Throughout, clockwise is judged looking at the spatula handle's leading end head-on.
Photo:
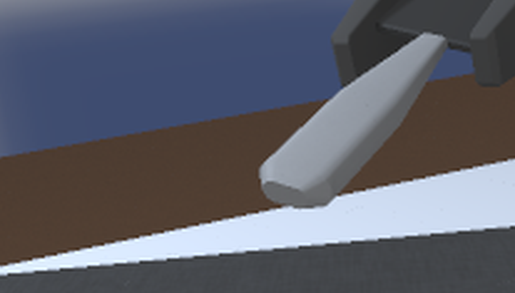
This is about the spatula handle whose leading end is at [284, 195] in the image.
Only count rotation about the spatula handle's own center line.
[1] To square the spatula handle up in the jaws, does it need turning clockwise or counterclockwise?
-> Counterclockwise
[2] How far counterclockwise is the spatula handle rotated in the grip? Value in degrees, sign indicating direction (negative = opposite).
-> -15
